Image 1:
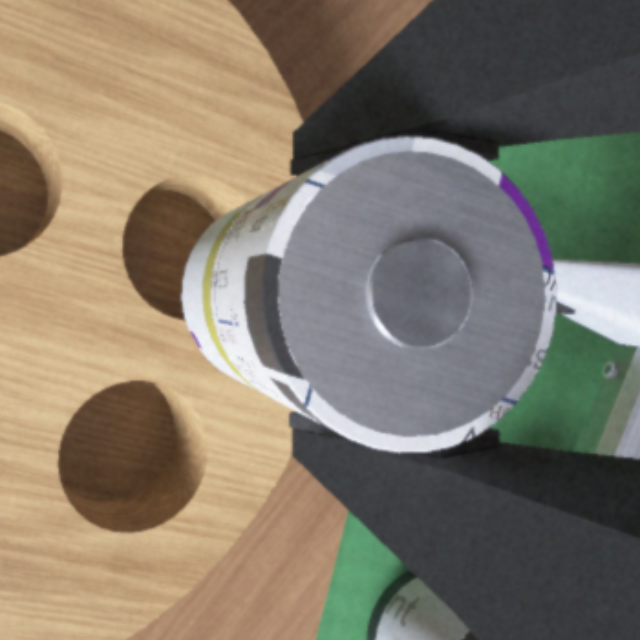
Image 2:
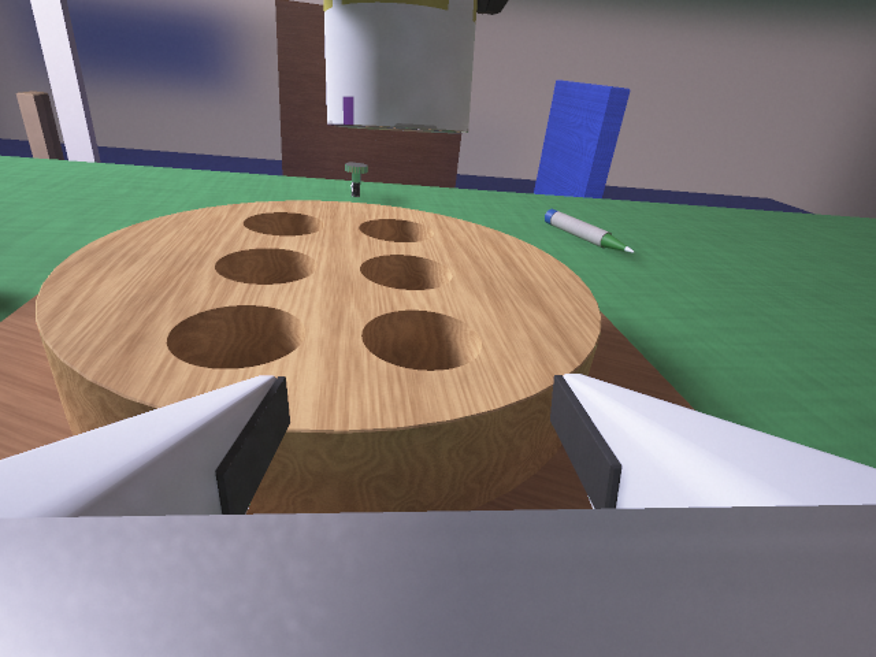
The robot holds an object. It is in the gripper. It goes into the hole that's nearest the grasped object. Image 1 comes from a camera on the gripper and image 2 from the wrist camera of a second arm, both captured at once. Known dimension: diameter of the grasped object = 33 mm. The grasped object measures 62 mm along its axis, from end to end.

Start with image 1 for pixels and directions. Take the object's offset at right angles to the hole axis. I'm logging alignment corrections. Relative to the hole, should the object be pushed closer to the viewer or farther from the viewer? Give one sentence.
It should be pushed farther from the viewer.

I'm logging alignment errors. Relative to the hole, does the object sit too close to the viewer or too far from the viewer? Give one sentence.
It sits too close to the viewer.

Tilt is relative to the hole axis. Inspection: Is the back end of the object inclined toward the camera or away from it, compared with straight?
The back end is inclined 7.9° toward the camera.

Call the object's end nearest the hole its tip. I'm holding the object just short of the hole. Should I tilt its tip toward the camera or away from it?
Toward the camera.

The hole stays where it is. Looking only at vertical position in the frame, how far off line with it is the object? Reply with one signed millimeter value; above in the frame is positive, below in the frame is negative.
-11 mm

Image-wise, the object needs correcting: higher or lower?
Higher

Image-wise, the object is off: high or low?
Low
